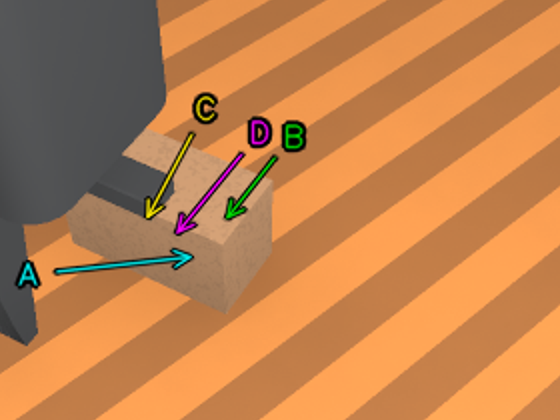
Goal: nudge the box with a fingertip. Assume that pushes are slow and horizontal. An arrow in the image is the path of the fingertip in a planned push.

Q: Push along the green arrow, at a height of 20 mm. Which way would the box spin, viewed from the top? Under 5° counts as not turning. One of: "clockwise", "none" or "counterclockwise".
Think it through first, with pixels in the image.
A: The push goes from [274, 158] to [227, 217].
In the image, it goes mostly down.
The center of mass is at [167, 213]. Projected to the push's height, it's at [167, 208].
The push's line passes right of the center of mass.
Pushing down, right of the center of mass, turns it clockwise.
Answer: clockwise
